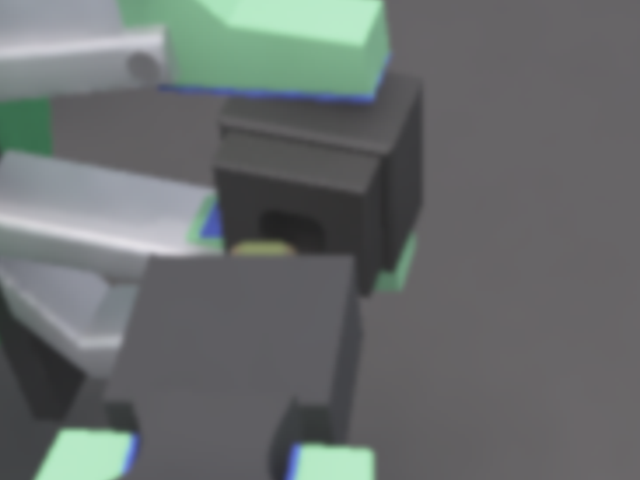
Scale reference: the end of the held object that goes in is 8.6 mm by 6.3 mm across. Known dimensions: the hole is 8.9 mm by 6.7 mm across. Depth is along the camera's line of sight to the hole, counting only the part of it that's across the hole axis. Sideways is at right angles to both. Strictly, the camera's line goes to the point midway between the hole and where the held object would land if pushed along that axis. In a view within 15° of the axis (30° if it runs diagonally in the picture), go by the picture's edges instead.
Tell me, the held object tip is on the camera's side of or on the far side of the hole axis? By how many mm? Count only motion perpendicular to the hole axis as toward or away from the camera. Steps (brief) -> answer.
Leading end at (266,263), hole at (292,234)
Gap along the axis ≈ 11.1 mm
Pushed straight in, it lands at (294,208)
Its miss has a component of 23.7 px towards the camera
Scale that way ≈ 5.79 px/mm
Offset = 23.7 / 5.79 = 4.1 mm
Answer: Camera's side, 4.1 mm

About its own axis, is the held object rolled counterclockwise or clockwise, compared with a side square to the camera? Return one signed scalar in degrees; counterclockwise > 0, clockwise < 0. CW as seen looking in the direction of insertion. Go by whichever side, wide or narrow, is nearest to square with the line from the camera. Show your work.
Across its leading end, its midline runs from (233,263) to (299,264)
Square to the camera, that would run from (233,254) to (299,272)
So it's rolled about 19° counterclockwise
Answer: 19

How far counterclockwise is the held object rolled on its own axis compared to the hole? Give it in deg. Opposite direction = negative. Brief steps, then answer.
Across its leading end, its midline runs from (233,263) to (299,264)
Matched to the hole, that would run from (233,261) to (300,266)
So it's rolled about 4° counterclockwise
Answer: 4

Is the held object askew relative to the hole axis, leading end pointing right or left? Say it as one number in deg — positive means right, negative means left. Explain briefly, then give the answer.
Leading end at (266,263)
30 mm back along its center line: (225,440)
If it were straight, that would be at (179,439)
The difference has a component of 41.2 px right
At about 9.5 px/mm, that's 41.2 / 9.5 = 4.3 mm
Its rear end leans asin(4.3 / 30) = 8° that way, so its leading end points left
Answer: -8
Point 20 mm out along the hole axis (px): (241,337)
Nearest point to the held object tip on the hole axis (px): (265,289)
